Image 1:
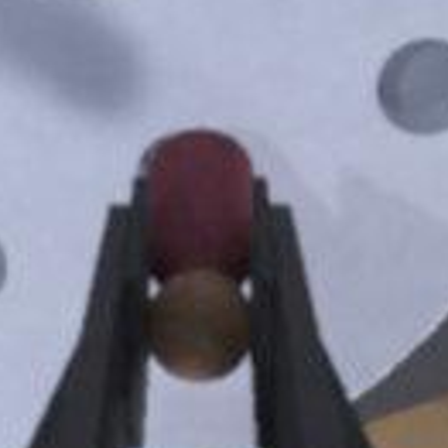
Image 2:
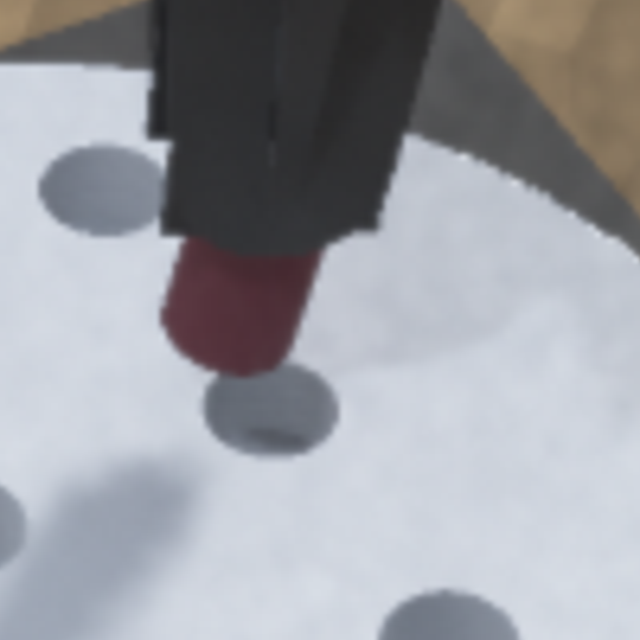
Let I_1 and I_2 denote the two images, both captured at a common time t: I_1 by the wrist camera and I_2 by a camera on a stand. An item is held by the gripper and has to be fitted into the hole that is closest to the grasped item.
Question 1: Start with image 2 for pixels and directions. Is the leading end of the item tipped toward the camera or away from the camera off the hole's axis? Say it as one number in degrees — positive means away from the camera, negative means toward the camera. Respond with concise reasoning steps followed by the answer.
Leading end at (226, 330)
10 mm back along its center line: (248, 259)
If it were straight, that would be at (230, 258)
The difference has a component of 1.8 px away from the camera
At about 7.13 px/mm, that's 1.8 / 7.13 = 0.3 mm
Its rear end leans asin(0.3 / 10) = 2° that way, so its leading end points toward the camera
Final answer: -2
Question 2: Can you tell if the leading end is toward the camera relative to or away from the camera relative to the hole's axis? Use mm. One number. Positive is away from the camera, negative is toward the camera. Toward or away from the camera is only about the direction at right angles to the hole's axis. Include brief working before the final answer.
Image 2: leading end at (226, 330), hole at (270, 408)
Image 1: leading end at (201, 172), hole at (185, 177)
Let g be the gap along the axis, d the offset away from image 2's camera, and s the offset to the right in image 2
s ≈ -4.9 mm
In image 2 it looks 7.5 mm out along the axis: 0.69 g + 0.72 d + 0.01 s = 7.5
In image 1 it looks 2.0 mm across the axis (right is positive): 0.99 d - 0.12 s = 2.0
Solving: g = 9.5 mm, d = 1.4 mm
Final answer: 1.4
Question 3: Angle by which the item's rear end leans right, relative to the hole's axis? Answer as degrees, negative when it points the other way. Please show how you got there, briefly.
Leading end at (226, 330)
10 mm back along its center line: (248, 259)
If it were straight, that would be at (230, 258)
The difference has a component of 18.7 px right
At about 10.15 px/mm, that's 18.7 / 10.15 = 1.8 mm
Its rear end leans asin(1.8 / 10) = 10° that way, so its leading end points left
Final answer: 10
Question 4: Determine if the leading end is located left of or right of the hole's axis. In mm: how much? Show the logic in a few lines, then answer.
Leading end at (226, 330), hole at (270, 408)
Gap along the axis ≈ 9.4 mm
Pushed straight in, it lands at (223, 395)
Its miss has a component of 48.2 px left
Scale that way ≈ 9.84 px/mm
Offset = 48.2 / 9.84 = 4.9 mm
Final answer: Left, 4.9 mm
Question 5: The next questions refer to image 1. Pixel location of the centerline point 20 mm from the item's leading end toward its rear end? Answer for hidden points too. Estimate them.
(200, 263)
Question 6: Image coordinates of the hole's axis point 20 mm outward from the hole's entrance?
(183, 238)
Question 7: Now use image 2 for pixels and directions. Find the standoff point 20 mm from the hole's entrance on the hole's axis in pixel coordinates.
(279, 267)
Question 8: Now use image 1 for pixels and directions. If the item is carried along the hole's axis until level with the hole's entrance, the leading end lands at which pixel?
(201, 146)
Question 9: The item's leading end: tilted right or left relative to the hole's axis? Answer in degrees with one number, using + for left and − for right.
0
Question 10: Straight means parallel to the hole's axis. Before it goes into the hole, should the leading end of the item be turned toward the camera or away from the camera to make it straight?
away
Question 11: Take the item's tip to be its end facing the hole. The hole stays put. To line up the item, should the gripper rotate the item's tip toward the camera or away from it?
Rotate the tip 11° away from the camera.
